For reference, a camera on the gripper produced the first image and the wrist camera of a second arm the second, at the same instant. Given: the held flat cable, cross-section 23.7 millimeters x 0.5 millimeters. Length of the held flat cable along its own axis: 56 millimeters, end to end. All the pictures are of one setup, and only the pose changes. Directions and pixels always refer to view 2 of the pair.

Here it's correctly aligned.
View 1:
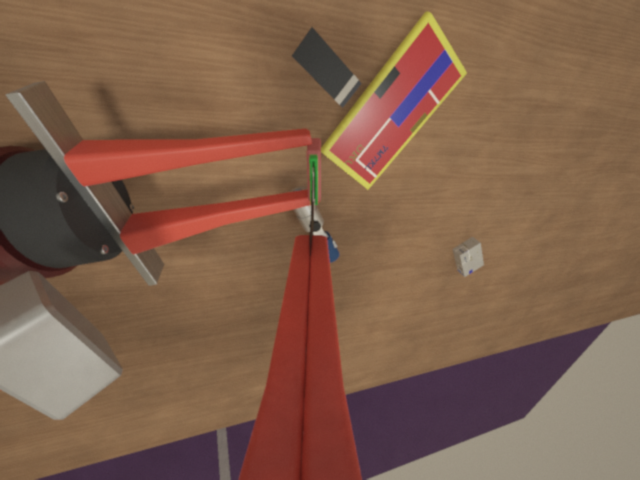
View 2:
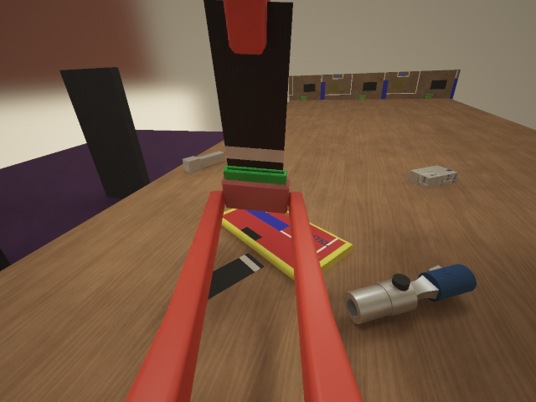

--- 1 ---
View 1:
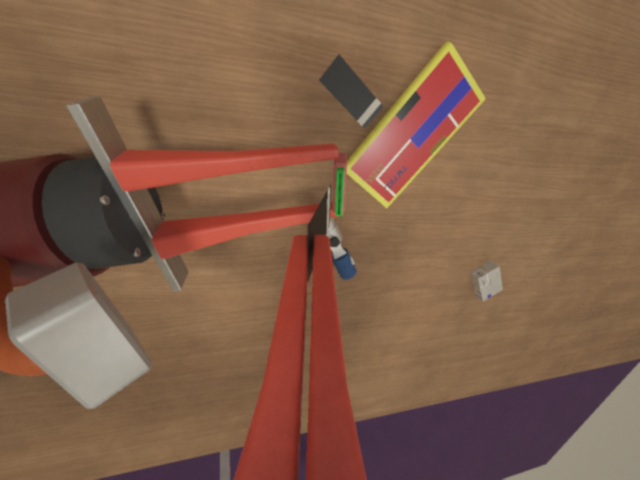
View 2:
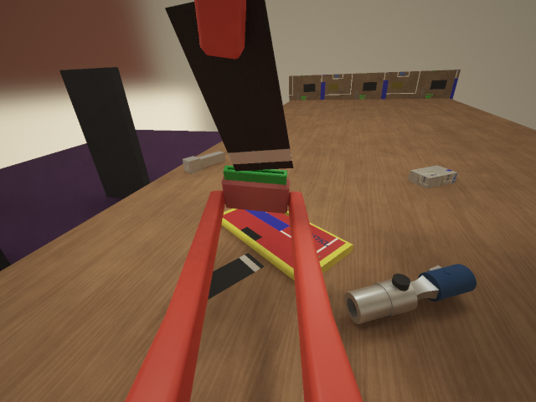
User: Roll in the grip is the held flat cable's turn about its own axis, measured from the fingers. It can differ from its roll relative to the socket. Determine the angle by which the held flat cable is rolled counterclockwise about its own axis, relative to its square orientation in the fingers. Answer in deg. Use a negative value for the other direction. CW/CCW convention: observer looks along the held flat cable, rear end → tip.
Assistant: -1
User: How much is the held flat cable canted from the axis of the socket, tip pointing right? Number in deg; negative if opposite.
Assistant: +12
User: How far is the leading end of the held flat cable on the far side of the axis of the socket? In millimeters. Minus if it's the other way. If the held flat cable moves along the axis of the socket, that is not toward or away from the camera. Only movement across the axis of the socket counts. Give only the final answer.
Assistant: -5.6
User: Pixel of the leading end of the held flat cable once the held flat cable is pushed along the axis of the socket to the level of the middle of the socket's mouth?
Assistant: (263, 179)

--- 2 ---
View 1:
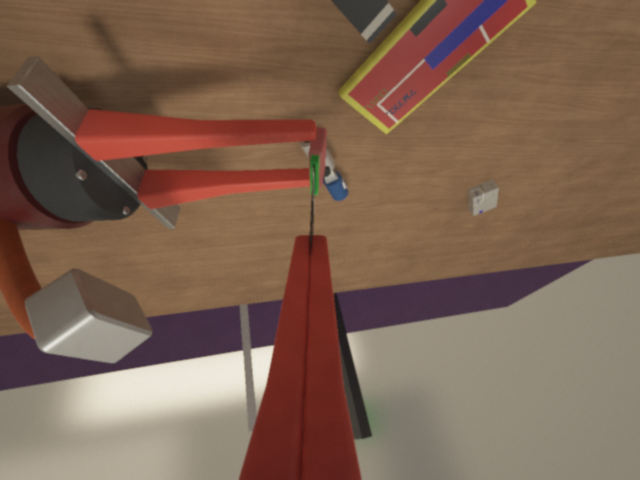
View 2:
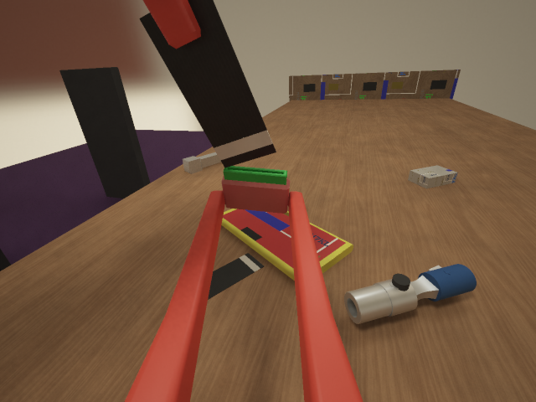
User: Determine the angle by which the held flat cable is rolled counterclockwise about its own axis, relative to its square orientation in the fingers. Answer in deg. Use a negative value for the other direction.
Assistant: 0
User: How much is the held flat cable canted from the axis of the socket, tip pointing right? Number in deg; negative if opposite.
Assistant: +21
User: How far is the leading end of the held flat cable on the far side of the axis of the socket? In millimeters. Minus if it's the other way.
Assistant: +1.1
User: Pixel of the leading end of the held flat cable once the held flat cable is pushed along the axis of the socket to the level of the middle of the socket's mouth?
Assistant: (250, 168)

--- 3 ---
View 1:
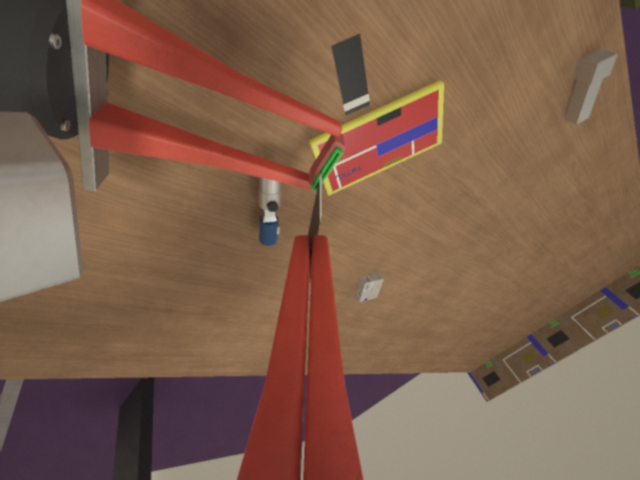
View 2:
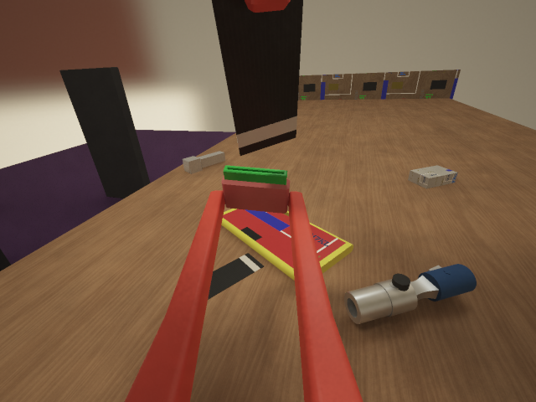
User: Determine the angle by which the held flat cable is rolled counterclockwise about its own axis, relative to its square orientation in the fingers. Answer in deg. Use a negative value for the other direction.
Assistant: 0
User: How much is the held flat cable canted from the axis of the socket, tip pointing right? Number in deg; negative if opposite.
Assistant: +3
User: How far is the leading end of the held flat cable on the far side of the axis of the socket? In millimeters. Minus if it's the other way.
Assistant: -0.6
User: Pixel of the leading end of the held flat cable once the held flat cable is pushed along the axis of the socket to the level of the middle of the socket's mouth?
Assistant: (268, 171)

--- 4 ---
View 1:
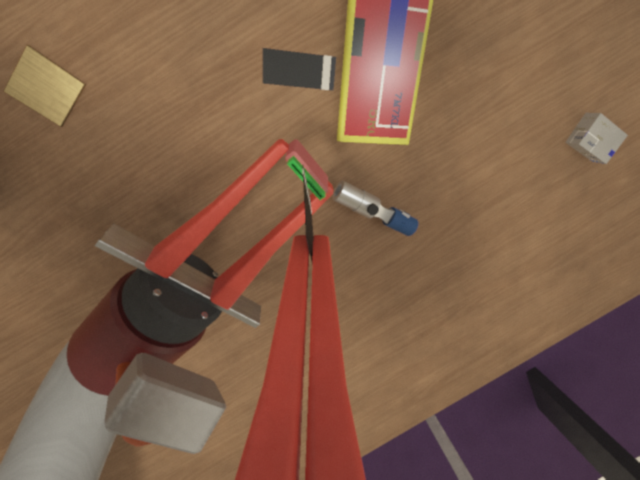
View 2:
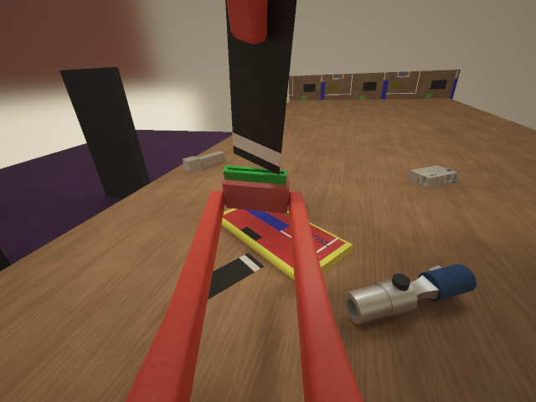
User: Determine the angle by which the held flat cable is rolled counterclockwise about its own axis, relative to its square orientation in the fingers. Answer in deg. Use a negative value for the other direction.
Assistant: +8
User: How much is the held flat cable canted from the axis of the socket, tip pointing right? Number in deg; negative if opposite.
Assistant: -3
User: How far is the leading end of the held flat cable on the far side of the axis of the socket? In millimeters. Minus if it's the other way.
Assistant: -0.1
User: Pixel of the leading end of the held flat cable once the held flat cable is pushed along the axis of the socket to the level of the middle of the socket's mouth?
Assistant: (255, 170)
